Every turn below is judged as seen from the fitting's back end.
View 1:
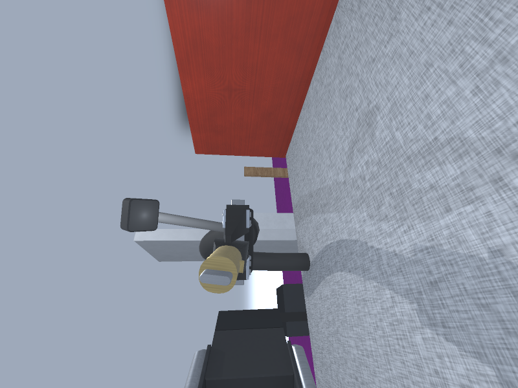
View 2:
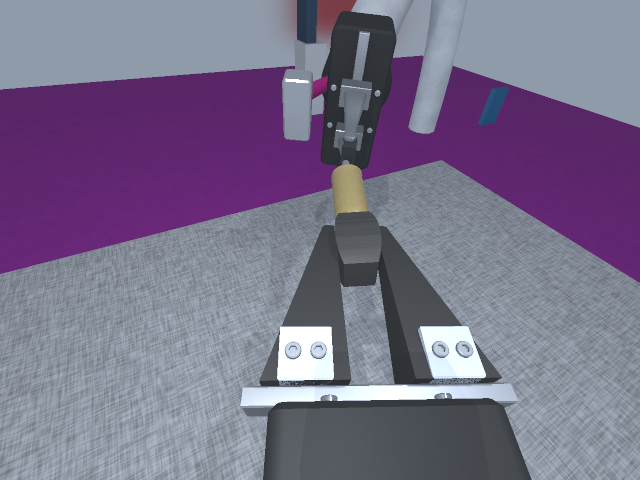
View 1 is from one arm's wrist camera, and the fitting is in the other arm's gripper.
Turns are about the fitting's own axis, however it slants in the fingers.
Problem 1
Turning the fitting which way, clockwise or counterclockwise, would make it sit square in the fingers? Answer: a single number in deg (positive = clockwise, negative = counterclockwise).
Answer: 7
